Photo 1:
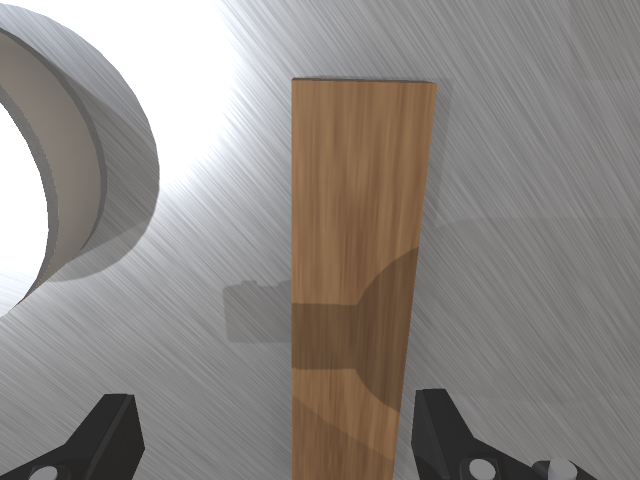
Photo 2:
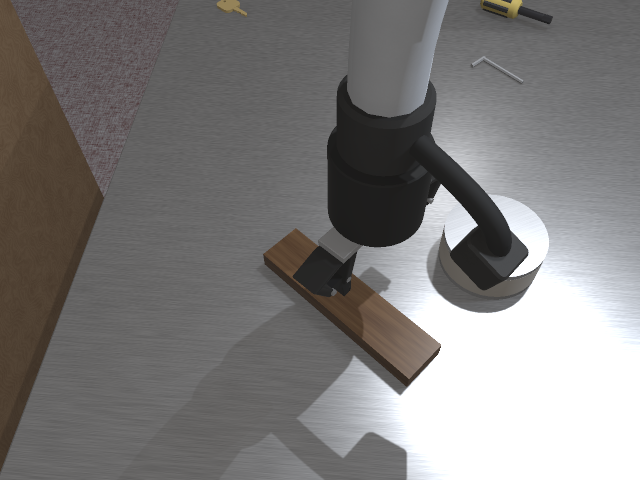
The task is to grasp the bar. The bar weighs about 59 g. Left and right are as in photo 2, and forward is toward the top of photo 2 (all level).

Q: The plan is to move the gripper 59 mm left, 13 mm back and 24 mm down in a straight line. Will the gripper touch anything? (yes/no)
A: no
